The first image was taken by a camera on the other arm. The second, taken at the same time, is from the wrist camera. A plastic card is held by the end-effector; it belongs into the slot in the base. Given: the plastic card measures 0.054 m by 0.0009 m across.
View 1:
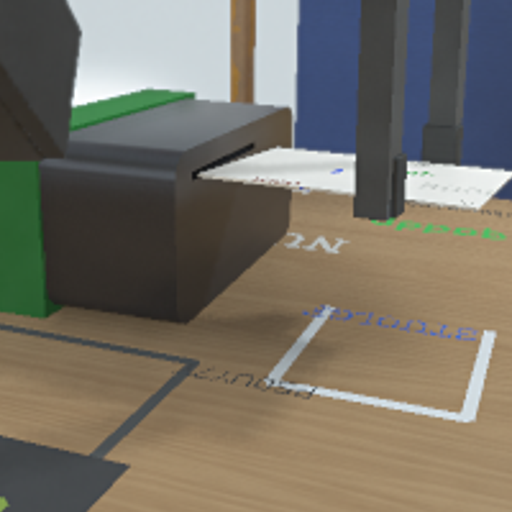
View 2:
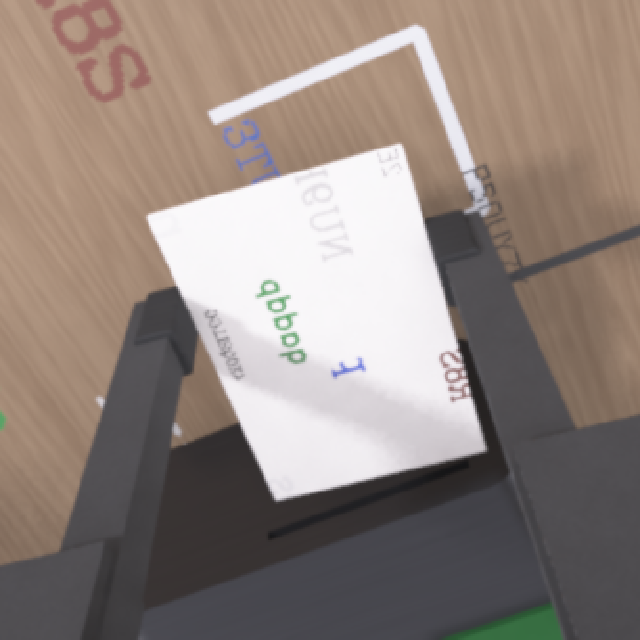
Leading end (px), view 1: (241, 160)
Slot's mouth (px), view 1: (226, 159)
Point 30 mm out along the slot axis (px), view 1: (309, 167)
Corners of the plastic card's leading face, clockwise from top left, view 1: (199, 172), (275, 148), (275, 150), (199, 175)
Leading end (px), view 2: (379, 475)
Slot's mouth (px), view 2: (366, 500)
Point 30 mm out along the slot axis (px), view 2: (318, 418)
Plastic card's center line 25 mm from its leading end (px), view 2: (352, 401)
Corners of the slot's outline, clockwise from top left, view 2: (268, 532), (467, 459), (470, 467), (268, 540)
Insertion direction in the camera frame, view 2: [0.42, 0.82, 0.40]
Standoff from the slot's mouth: 8.0 mm
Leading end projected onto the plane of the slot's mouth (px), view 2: (391, 496)
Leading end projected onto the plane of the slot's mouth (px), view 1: (218, 158)
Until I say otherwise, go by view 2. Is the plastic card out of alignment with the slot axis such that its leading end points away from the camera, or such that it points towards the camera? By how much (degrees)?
3 deg away
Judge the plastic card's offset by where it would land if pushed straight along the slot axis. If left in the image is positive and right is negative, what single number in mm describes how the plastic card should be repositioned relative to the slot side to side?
+6.0 mm
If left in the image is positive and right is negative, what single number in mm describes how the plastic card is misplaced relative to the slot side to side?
-6.0 mm
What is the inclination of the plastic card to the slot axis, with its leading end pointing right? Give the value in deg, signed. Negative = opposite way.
-7
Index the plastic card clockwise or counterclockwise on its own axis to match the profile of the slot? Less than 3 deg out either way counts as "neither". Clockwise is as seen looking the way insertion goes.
neither
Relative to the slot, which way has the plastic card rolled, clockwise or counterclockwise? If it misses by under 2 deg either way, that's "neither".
neither
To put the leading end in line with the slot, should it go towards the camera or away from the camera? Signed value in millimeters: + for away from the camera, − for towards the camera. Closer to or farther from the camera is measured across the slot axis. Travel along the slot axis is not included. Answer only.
3.4
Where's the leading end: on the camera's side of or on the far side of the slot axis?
Camera's side
